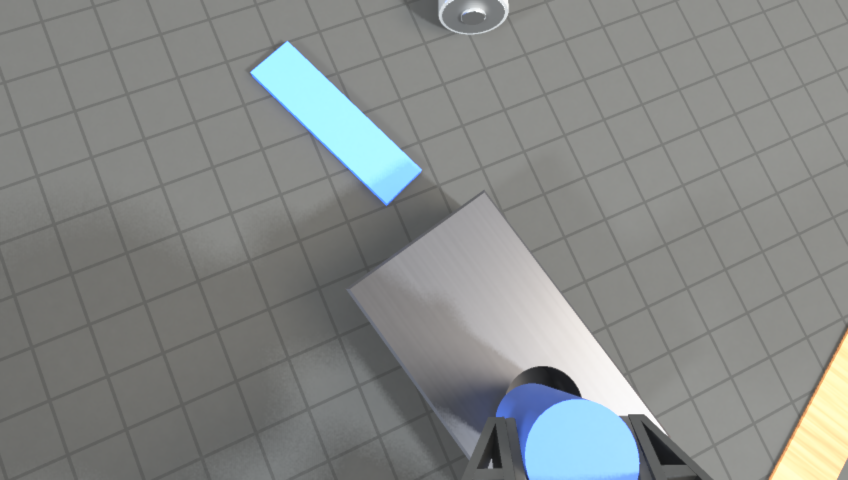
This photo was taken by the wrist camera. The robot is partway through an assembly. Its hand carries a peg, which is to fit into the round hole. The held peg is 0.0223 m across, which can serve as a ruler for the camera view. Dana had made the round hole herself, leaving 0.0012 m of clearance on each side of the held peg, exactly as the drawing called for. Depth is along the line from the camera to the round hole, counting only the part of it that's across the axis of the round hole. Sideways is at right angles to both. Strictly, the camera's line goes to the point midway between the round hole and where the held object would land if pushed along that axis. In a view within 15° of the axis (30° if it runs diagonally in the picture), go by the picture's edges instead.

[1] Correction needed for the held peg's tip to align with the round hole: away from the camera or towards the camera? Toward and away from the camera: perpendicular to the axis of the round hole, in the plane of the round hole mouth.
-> away
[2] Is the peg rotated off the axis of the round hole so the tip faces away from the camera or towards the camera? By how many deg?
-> 7.9 degrees away
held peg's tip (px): (534, 423)
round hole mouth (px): (544, 408)
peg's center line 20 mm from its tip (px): (551, 436)
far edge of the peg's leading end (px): (569, 443)
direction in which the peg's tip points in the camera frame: [0.01, 0.22, 0.98]
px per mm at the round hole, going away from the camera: 3.3
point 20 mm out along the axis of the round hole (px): (571, 422)
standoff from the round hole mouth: 4.0 mm
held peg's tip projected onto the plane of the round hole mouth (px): (529, 420)
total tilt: 7.9 degrees
